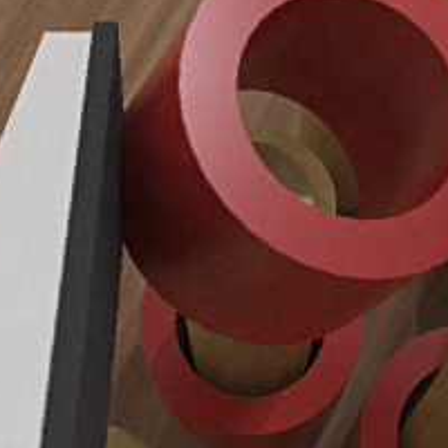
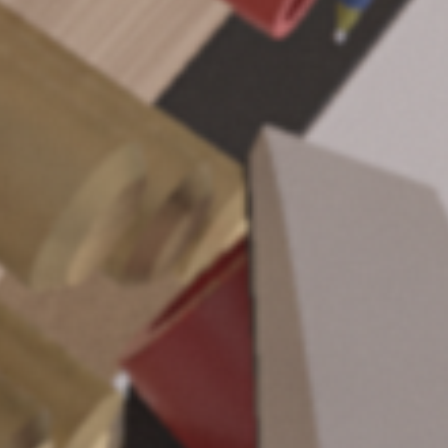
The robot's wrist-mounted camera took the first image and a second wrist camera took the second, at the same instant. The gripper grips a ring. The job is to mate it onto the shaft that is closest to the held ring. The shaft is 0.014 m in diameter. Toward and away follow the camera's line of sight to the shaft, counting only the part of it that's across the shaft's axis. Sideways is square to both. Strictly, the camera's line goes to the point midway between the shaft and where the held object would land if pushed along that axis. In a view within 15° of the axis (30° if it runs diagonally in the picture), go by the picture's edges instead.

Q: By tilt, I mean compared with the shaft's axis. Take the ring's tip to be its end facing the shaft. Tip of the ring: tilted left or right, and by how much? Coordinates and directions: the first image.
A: Left by 19.2°

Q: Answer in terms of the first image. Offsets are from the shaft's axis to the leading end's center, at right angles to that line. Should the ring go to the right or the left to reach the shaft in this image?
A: The left

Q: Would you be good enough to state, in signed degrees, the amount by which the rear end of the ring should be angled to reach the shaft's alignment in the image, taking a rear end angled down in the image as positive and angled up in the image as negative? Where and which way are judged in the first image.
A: +3.9°

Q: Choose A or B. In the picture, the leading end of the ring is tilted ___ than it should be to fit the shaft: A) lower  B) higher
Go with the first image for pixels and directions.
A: A

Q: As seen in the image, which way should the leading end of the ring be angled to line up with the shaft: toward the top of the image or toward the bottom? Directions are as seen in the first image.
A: top
